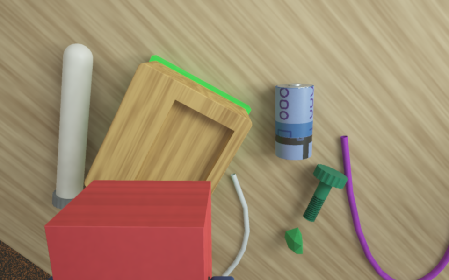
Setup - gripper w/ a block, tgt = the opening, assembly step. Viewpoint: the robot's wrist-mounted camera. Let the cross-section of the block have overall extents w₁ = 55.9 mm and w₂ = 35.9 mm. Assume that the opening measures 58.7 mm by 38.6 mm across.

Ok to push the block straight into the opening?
No. Tilt the block's back end 2° to the right, pivoting on its leading end. Turn it 29° clockwise, as seen from its back end. Move the block 2.1 mm to the left and 3.7 mm toward the viewer. Then slide it straight in.
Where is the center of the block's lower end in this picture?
(157, 259)
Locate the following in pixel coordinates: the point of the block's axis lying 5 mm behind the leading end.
(153, 269)
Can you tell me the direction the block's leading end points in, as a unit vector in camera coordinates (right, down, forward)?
[0.02, -0.26, 0.97]
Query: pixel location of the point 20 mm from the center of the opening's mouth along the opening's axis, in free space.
(178, 170)
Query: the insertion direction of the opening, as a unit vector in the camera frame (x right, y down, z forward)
[-0.02, -0.28, 0.96]
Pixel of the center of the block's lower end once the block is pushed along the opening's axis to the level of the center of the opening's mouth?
(184, 164)
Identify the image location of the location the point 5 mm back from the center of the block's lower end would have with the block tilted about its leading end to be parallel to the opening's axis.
(154, 269)
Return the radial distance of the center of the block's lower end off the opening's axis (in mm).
4.2
